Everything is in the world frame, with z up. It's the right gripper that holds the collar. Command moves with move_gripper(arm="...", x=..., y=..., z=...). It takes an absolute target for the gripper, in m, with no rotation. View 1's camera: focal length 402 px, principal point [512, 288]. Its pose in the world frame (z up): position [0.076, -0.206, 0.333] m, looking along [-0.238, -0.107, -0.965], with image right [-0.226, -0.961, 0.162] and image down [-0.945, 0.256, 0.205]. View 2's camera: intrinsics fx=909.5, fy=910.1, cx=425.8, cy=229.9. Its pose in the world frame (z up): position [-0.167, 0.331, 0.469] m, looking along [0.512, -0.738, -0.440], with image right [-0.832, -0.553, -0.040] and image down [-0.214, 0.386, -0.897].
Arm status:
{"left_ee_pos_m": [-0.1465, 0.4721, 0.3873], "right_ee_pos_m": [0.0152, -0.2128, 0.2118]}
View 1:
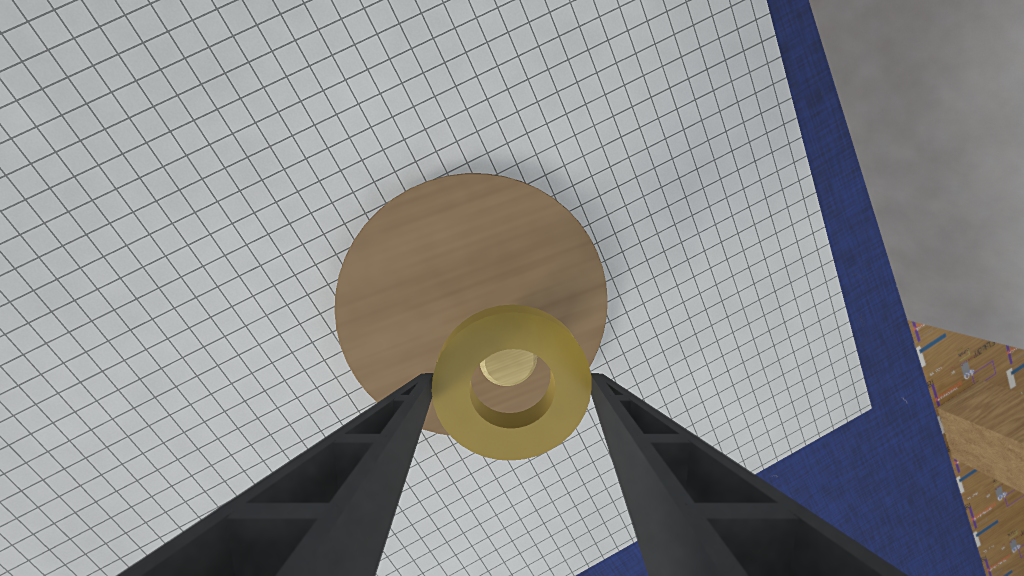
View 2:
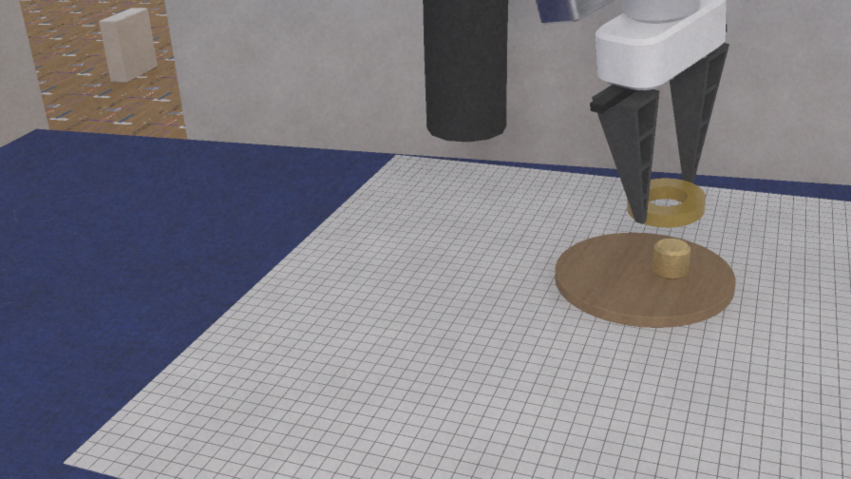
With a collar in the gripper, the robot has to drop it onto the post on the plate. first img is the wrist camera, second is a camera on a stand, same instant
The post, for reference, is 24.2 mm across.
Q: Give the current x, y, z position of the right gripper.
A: [0.0152, -0.2128, 0.2118]

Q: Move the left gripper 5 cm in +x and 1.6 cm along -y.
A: move_gripper(arm="left", x=-0.0965, y=0.4561, z=0.3873)
